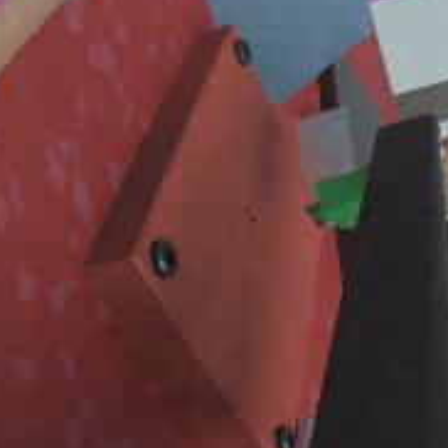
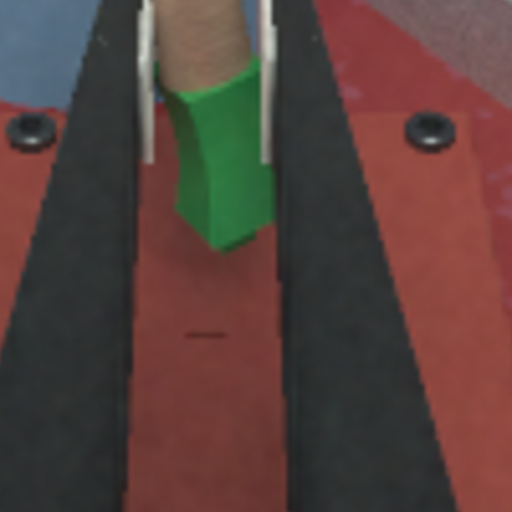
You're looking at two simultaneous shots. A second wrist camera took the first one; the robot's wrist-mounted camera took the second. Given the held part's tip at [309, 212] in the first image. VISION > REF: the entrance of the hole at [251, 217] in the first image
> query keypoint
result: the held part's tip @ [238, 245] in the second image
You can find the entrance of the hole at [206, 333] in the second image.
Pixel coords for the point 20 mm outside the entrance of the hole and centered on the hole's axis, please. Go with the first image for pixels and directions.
[342, 194]
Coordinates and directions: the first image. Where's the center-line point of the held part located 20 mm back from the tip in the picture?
[396, 176]
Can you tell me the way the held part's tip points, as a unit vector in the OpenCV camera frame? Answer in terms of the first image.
[-0.90, 0.38, 0.21]
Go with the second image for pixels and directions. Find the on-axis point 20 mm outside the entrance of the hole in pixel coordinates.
[206, 188]
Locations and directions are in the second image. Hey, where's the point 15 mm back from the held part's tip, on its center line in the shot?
[217, 128]
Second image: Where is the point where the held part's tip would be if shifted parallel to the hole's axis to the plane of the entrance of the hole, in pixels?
[237, 325]
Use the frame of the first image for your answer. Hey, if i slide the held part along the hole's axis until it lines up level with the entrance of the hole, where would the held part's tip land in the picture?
[258, 225]
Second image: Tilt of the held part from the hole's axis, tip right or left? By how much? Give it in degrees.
8.3° right
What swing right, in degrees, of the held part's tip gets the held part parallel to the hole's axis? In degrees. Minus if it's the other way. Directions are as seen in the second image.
-8.3
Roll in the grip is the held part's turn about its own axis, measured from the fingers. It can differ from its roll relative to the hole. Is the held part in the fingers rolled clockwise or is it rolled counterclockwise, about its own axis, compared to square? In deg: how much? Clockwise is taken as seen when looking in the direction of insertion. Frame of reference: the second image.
Unclear from this view: probably between 18.0° counterclockwise and 63.0° counterclockwise. A closer look or another angle would help.
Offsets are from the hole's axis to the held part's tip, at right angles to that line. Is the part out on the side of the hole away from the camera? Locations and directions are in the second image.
Yes
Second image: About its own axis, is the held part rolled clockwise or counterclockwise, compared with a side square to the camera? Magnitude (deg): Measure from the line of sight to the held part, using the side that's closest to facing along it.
Unclear from this view: probably between 7.0° counterclockwise and 52.0° counterclockwise. A closer look or another angle would help.
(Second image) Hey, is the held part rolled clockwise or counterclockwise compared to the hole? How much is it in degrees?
Unclear from this view: somewhere between 1.0° counterclockwise and 46.0° counterclockwise. I'd look again from closer, or from another side.
